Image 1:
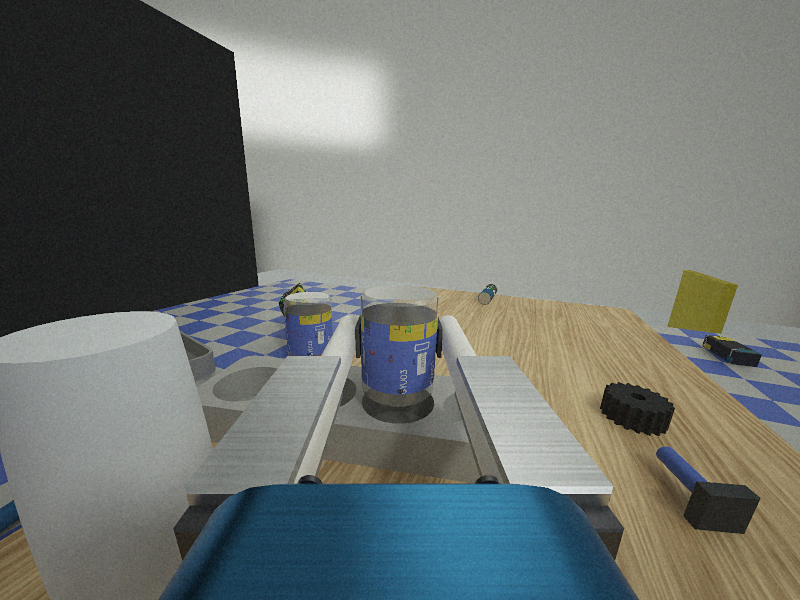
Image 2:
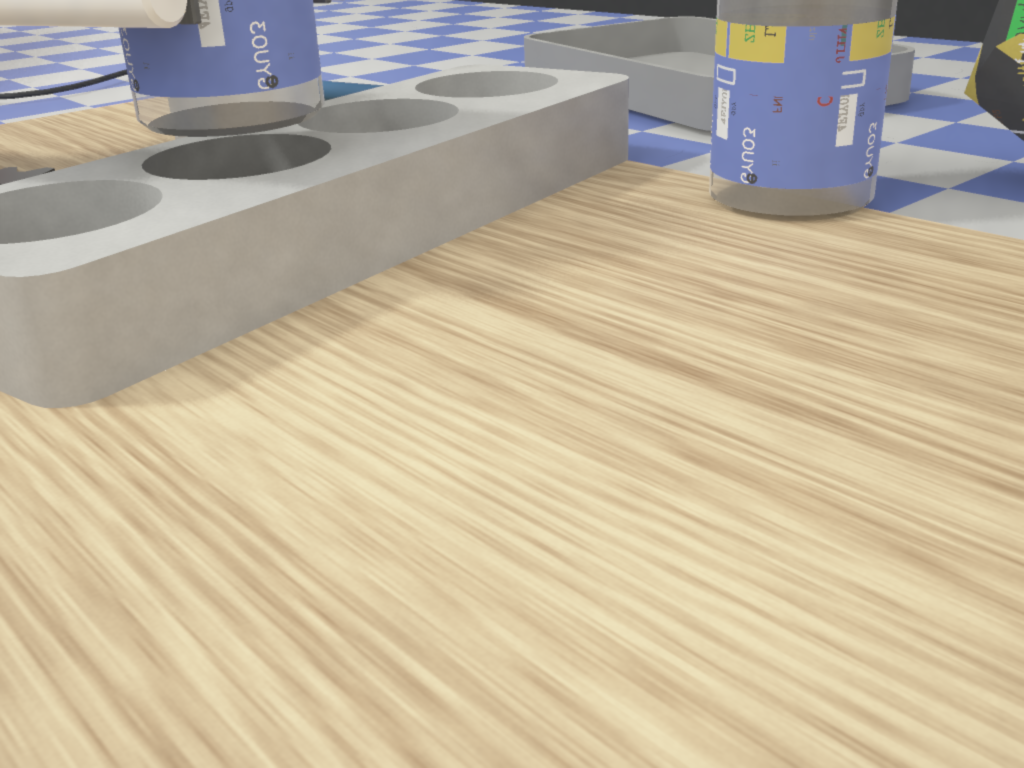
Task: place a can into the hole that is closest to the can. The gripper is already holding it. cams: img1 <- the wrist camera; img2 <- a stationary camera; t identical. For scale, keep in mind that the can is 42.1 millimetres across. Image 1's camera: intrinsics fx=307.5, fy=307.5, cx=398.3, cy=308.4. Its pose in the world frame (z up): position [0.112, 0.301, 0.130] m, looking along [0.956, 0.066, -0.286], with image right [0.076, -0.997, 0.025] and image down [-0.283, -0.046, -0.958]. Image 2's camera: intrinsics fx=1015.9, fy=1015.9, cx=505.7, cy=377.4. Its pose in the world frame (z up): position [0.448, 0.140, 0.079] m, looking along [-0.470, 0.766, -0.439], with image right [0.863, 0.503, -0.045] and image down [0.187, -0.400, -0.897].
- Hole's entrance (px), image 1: x=398, y=400
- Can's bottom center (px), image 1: x=397, y=387
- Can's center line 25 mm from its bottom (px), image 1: x=398, y=348
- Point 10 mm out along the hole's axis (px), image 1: x=398, y=385
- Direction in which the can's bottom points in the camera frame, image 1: [-0.02, 0.96, 0.28]
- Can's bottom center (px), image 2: x=233, y=117
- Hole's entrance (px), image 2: x=238, y=155
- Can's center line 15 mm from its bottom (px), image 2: x=223, y=50
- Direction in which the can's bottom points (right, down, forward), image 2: [0.04, 0.90, 0.44]
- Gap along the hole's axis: 8.5 mm
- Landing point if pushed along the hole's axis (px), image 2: x=239, y=154
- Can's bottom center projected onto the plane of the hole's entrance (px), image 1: x=397, y=400
